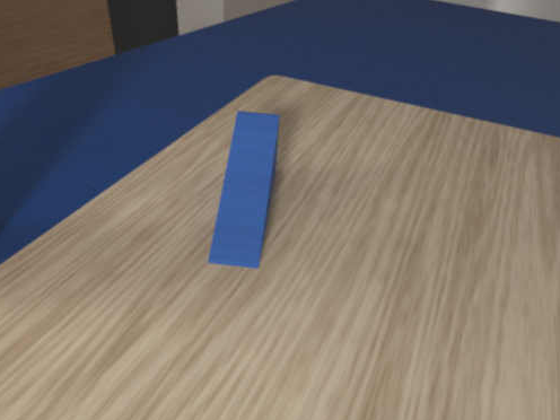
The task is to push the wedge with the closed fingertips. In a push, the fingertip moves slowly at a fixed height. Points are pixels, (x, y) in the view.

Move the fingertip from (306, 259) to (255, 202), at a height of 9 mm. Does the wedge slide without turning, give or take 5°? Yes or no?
No
